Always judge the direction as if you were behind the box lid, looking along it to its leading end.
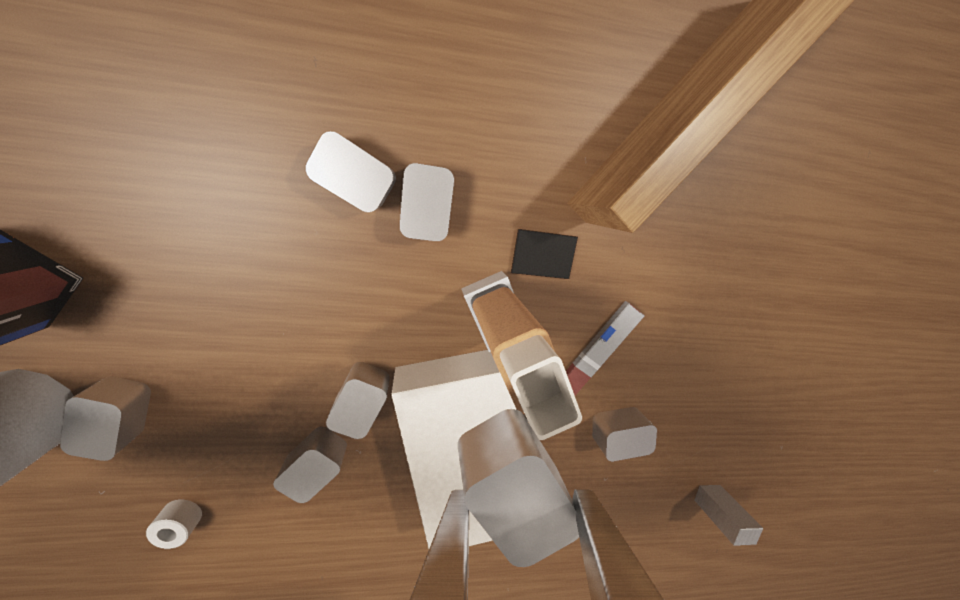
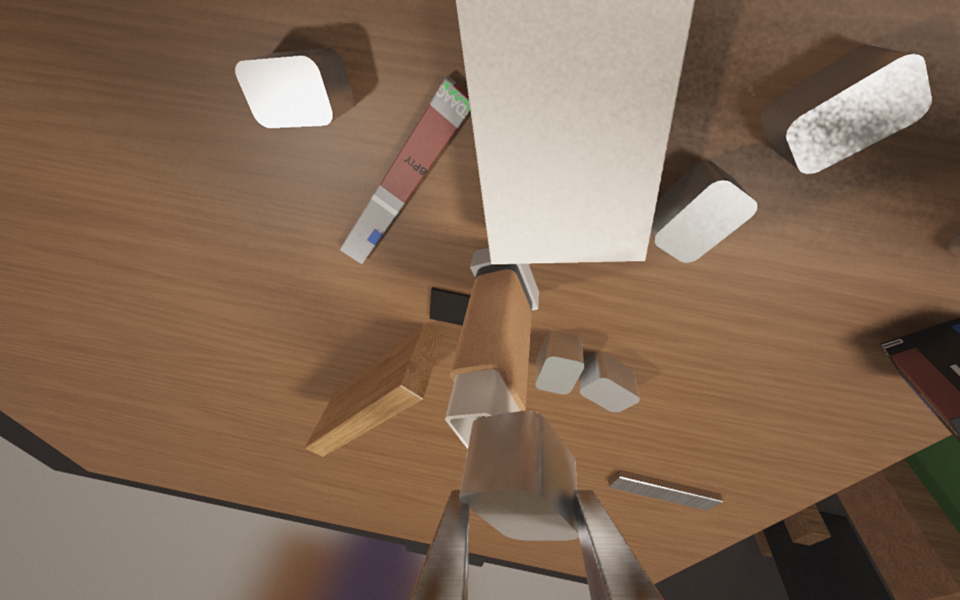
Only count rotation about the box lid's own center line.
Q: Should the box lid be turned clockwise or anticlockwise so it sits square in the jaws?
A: clockwise
